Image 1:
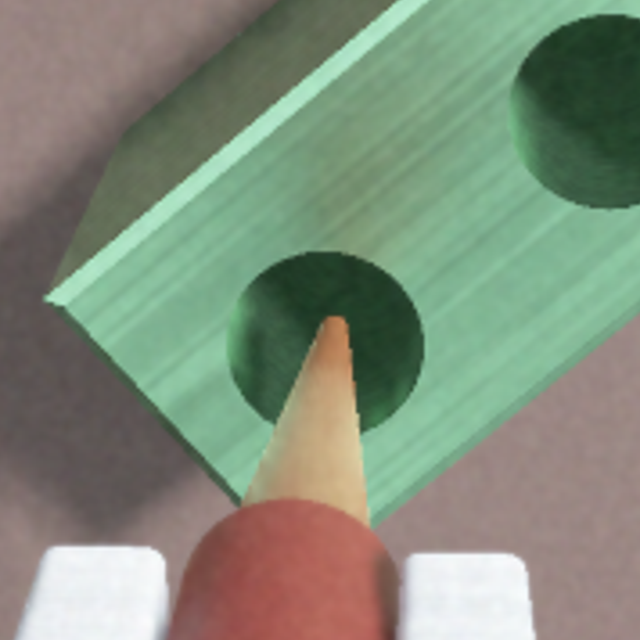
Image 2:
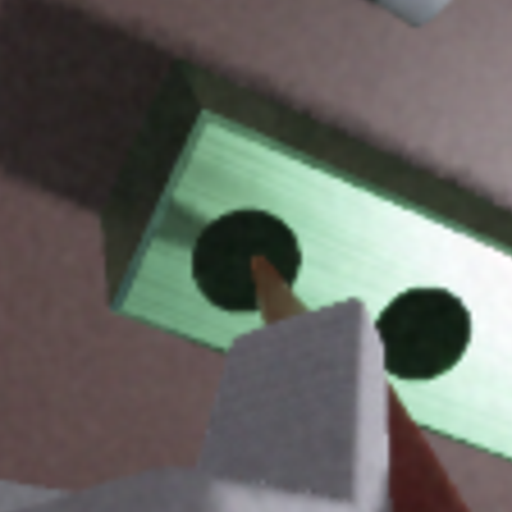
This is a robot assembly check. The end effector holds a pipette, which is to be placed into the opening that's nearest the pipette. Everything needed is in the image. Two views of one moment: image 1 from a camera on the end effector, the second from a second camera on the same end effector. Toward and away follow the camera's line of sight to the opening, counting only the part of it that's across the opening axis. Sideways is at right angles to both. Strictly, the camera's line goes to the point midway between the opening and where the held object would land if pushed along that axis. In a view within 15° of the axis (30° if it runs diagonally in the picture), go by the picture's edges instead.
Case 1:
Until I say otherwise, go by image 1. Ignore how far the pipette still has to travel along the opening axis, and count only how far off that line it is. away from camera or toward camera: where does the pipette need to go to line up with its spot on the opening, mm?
away from camera, 1.4 mm
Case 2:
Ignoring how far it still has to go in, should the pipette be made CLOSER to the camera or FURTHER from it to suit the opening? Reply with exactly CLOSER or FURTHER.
FURTHER
